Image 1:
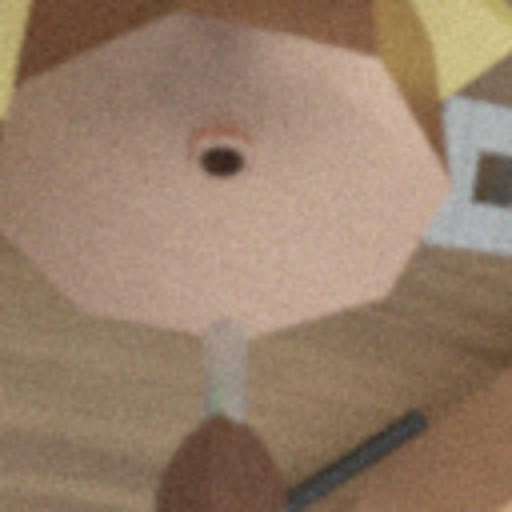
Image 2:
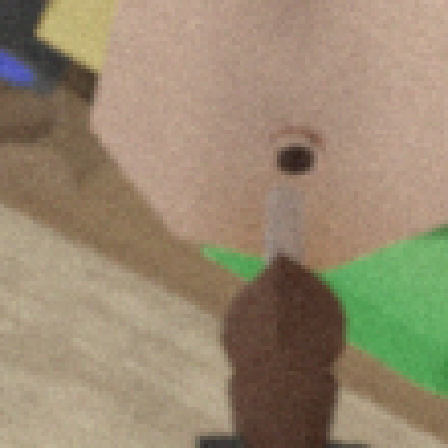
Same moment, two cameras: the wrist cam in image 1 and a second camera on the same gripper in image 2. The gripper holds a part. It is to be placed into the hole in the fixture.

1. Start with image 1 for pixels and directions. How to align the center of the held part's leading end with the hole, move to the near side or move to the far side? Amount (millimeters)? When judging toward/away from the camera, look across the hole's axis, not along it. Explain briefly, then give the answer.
Image 1: tip at [226, 330], hole at [221, 162]
Image 2: tip at [286, 200], hole at [296, 160]
Let g be the gap along the axis, d the offset away from image 1's camera, and s the offset to the right in image 1
s ≈ 1.4 mm
In image 1 it looks 23.0 mm out along the axis: 0.68 g + 0.73 d = 23.0
In image 2 it looks 5.9 mm out along the axis: 0.56 g - 0.83 d - 0.01 s = 5.9
Solving: g = 24.1 mm, d = 9.1 mm
Answer: 9.1 mm to the near side
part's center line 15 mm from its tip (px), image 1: [222, 419]
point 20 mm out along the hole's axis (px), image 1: [218, 264]
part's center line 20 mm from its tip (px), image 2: [284, 289]
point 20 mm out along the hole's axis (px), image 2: [294, 233]
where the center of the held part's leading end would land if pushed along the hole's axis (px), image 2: [289, 113]
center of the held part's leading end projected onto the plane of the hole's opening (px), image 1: [229, 206]
